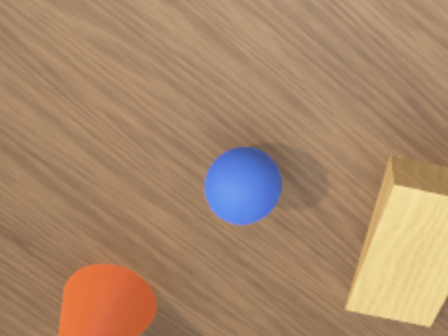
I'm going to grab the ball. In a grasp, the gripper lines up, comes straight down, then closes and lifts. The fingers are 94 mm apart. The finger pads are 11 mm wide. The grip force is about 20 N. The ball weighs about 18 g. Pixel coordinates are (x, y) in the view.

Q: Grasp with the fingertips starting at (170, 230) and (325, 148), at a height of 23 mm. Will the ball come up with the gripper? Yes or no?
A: Yes
